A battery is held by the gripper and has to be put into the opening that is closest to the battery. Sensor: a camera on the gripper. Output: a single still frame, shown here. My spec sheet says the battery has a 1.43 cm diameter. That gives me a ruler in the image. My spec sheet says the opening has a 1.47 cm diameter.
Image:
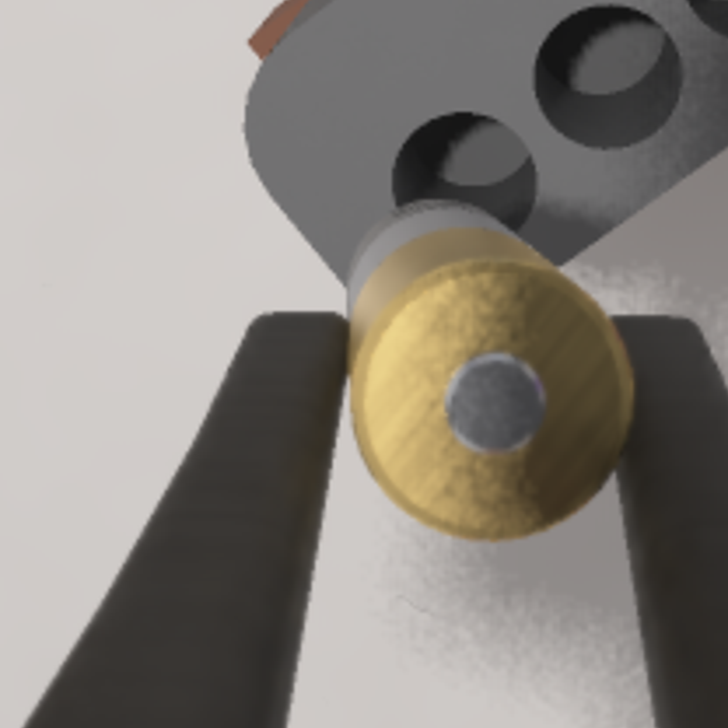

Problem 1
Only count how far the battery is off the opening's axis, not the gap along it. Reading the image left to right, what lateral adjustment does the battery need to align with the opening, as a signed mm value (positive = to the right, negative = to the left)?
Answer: +0.8 mm
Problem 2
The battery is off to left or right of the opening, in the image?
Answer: Left
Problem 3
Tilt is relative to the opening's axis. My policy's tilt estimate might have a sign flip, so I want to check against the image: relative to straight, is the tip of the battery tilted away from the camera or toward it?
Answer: The tip is tilted away from the camera.
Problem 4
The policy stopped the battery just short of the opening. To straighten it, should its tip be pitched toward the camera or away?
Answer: Its tip should be pitched toward the camera.
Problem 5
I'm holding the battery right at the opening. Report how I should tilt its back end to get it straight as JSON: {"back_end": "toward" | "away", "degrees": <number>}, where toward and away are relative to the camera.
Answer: {"back_end": "away", "degrees": 14}
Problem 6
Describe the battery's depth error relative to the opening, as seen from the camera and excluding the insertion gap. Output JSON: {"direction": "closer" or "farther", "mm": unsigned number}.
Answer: {"direction": "closer", "mm": 2.6}
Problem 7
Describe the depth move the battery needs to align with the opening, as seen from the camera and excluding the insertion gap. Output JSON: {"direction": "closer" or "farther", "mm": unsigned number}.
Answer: {"direction": "farther", "mm": 2.6}
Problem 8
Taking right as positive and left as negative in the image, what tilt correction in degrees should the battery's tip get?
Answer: 4°
